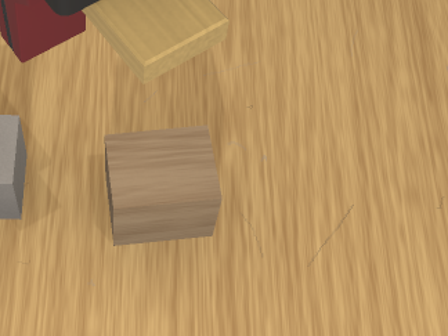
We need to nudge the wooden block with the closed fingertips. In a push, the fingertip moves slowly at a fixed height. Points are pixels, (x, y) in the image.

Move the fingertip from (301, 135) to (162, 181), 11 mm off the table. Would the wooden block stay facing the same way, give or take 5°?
No
